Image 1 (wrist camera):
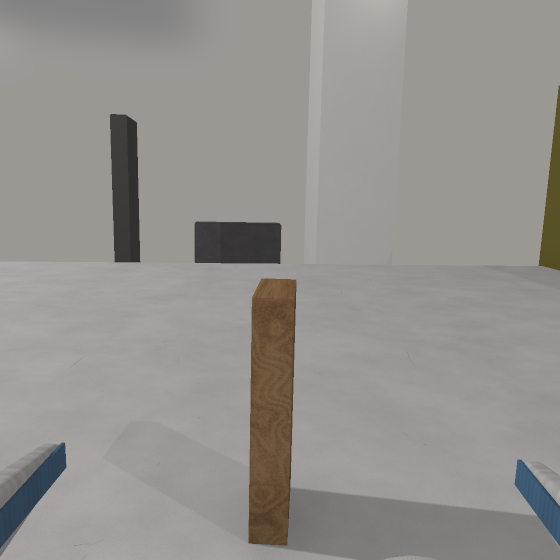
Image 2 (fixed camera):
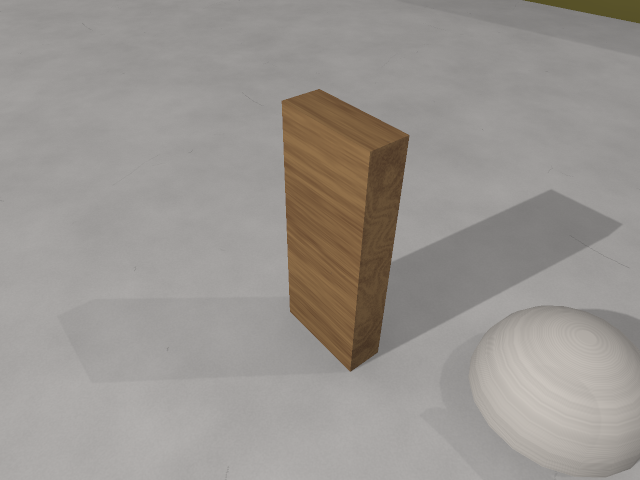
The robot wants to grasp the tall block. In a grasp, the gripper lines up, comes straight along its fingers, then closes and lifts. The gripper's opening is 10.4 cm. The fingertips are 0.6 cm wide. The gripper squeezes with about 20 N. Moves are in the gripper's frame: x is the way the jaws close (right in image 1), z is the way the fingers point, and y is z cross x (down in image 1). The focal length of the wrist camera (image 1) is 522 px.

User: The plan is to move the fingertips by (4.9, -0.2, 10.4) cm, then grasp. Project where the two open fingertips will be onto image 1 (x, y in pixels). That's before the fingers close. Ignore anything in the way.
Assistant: (284, 331) and (531, 338)

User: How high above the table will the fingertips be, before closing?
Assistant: 7.9 cm

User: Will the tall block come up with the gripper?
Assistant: No.
